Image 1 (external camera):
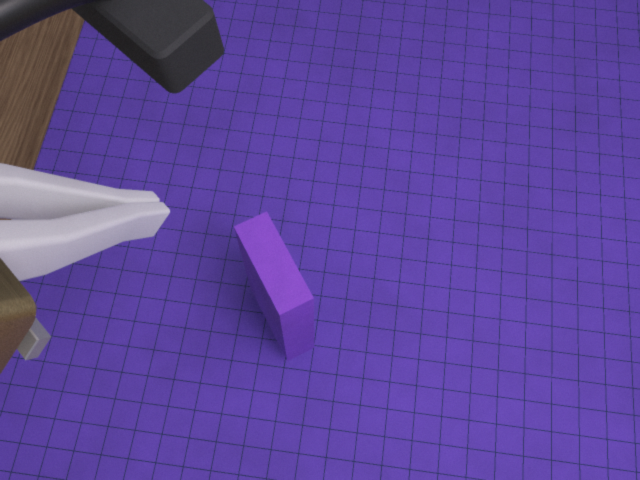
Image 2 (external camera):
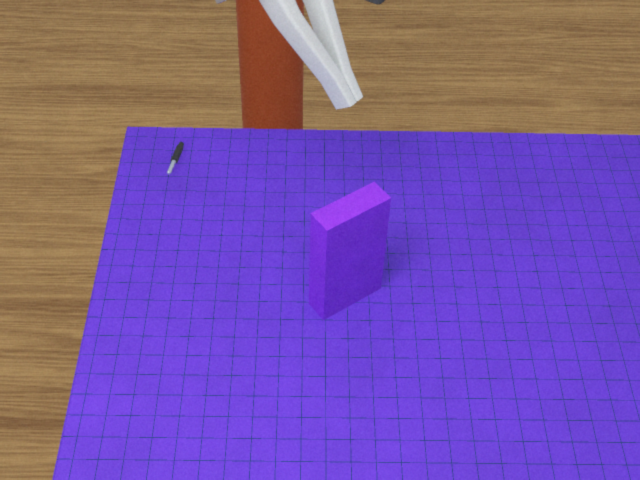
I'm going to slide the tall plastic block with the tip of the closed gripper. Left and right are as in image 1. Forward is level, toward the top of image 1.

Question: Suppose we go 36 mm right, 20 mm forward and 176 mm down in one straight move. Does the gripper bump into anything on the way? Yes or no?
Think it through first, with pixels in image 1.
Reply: Path of the gripper's tip: (151, 214) to (253, 289)
Height above the table: 165 mm to -11 mm
After 131 mm, a finger hits the tall plastic block at (246, 271).
Answer: Yes
